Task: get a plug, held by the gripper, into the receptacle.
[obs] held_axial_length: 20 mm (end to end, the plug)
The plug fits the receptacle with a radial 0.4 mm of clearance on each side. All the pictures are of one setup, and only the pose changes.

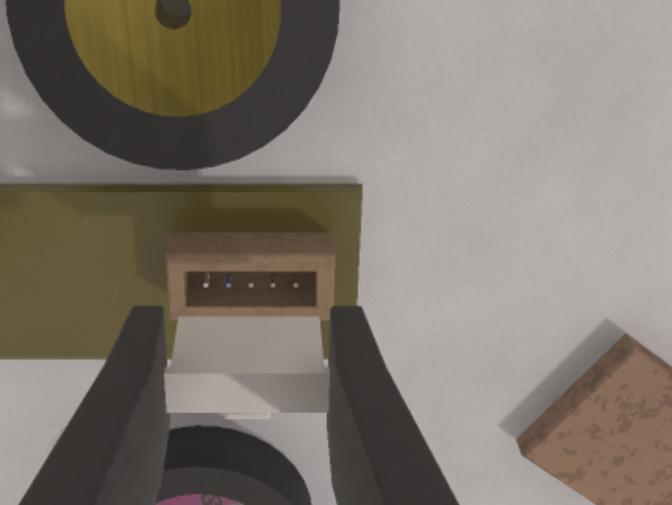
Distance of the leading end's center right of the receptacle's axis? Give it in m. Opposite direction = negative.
0.000
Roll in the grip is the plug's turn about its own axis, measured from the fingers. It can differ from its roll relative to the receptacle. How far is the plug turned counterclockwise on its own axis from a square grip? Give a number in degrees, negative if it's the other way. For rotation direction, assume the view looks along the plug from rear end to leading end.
0.0
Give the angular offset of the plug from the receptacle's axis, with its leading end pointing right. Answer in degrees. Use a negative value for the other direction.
0.0
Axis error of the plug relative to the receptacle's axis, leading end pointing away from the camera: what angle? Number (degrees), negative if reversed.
0.0
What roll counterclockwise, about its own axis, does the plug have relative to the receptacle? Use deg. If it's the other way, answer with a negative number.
0.0
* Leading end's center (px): (249, 333)

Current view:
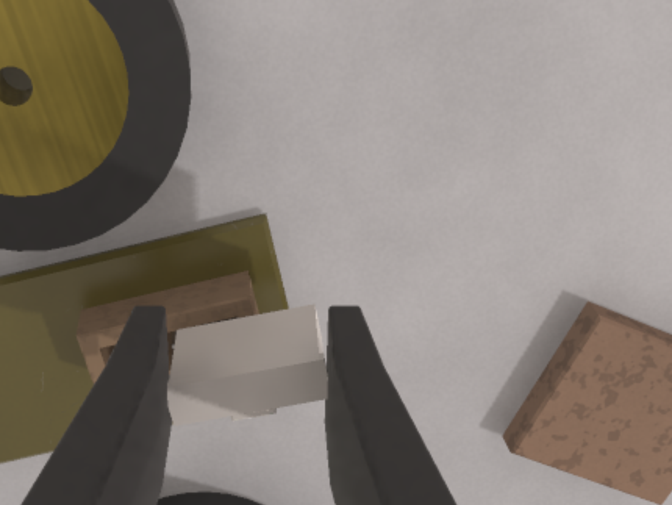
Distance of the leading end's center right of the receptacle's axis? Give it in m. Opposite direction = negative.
0.013
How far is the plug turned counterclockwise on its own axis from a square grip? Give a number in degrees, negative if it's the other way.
11.9
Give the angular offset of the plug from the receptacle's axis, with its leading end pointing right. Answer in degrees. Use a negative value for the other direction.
4.1
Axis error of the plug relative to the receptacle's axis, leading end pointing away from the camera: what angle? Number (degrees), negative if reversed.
-1.0
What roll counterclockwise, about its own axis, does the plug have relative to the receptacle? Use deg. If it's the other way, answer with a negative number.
-0.7
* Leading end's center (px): (249, 333)

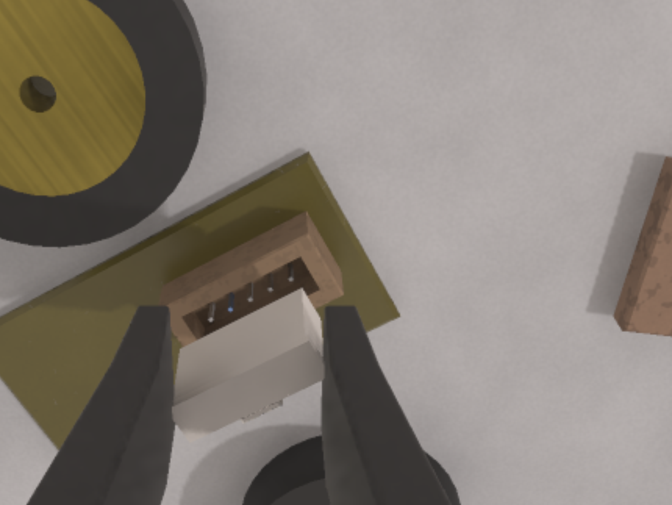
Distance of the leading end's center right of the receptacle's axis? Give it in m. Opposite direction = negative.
0.000
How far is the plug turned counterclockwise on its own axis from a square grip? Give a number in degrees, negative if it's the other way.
29.3
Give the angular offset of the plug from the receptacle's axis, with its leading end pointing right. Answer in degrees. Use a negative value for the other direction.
-0.2
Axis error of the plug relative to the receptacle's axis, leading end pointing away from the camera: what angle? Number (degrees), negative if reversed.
0.0
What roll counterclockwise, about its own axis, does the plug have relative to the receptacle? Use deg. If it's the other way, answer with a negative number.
0.0
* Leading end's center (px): (249, 333)

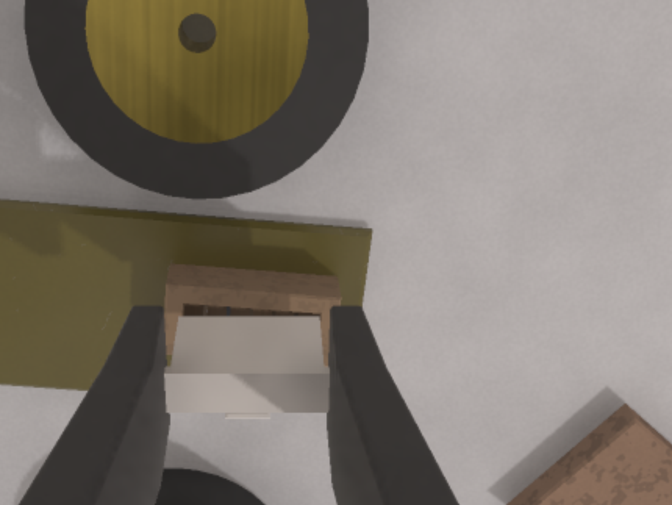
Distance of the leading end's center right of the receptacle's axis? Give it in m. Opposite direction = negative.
0.000
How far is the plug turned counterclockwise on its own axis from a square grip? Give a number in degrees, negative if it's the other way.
0.0
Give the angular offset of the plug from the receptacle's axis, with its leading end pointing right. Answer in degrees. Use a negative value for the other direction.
0.2
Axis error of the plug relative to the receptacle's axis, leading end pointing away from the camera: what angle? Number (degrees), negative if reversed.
-3.5
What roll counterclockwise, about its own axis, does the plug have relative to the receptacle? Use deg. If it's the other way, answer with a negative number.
4.9
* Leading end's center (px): (249, 333)

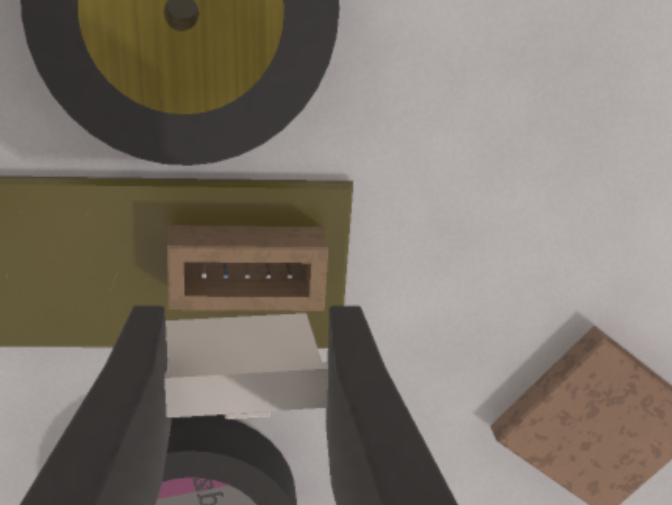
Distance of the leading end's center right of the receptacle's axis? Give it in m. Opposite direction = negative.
-0.003
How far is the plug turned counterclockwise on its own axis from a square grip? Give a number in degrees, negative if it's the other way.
0.0
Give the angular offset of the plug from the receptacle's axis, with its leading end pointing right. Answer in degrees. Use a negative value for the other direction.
-3.9
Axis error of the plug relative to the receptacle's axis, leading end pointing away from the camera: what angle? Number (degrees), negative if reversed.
-0.2
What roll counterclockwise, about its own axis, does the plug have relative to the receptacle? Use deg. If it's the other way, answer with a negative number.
1.9
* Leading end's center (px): (236, 333)

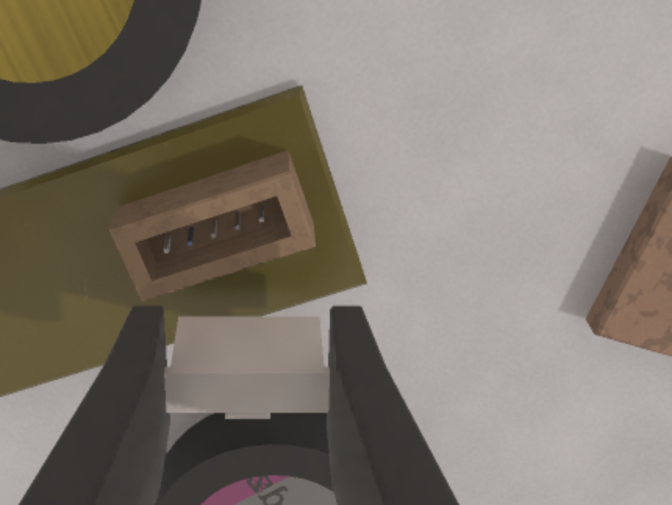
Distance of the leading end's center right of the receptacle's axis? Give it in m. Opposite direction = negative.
0.007
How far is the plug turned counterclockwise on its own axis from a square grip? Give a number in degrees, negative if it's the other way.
0.0
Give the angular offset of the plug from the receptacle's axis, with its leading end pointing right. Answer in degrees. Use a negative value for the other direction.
0.3
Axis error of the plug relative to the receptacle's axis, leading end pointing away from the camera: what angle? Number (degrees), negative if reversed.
-0.1
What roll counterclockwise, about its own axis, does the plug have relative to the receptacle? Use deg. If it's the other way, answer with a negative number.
-19.1
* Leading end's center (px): (249, 333)
